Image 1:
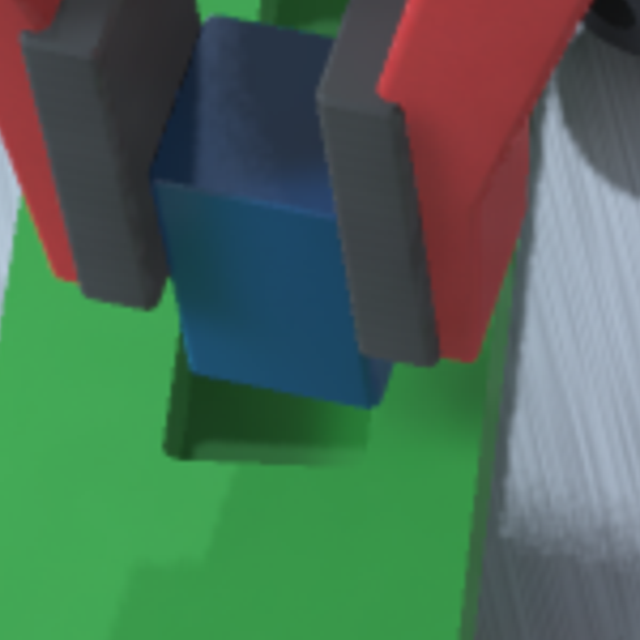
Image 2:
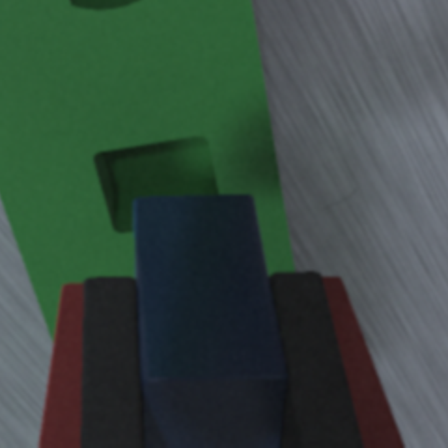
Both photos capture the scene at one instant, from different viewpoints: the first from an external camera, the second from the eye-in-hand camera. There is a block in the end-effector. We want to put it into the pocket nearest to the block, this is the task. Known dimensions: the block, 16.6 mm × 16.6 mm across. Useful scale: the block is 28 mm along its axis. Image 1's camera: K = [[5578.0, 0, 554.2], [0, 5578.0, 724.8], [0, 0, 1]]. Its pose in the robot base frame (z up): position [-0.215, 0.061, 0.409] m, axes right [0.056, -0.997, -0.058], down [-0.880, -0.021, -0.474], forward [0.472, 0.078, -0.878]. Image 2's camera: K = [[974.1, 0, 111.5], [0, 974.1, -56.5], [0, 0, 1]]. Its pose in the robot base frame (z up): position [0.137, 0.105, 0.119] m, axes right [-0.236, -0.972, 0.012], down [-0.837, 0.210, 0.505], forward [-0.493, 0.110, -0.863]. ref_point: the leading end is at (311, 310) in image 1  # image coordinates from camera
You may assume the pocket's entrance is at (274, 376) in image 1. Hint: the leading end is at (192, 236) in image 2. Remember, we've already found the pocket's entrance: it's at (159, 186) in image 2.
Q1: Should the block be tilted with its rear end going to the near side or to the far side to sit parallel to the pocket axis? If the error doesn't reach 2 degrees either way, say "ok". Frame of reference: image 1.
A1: ok
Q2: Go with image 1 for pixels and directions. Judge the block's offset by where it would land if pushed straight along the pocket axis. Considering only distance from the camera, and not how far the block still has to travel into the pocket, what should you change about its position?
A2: Move it farther from the camera
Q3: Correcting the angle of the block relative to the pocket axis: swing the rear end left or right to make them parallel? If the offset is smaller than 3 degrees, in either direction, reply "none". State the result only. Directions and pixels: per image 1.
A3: none
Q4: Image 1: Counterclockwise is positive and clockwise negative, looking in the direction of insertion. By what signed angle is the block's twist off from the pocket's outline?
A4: -10°
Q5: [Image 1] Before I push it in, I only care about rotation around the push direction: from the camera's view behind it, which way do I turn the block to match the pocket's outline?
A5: Counterclockwise
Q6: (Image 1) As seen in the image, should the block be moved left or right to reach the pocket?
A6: Left
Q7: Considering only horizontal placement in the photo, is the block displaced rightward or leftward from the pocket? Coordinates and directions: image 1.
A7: It's displaced rightward.
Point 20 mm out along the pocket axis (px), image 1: (248, 246)
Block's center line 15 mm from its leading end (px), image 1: (293, 209)
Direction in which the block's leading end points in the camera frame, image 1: [0.06, 0.47, 0.88]
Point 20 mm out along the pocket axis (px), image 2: (167, 294)
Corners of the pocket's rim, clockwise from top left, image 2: (91, 153), (206, 134), (223, 217), (114, 234)
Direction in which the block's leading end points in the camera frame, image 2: [-0.01, -0.51, 0.86]
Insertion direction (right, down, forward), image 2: [-0.01, -0.51, 0.86]
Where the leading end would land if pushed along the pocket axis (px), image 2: (186, 181)
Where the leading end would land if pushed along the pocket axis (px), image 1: (323, 379)
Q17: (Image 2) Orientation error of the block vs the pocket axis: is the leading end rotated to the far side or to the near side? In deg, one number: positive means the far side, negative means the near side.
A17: 0
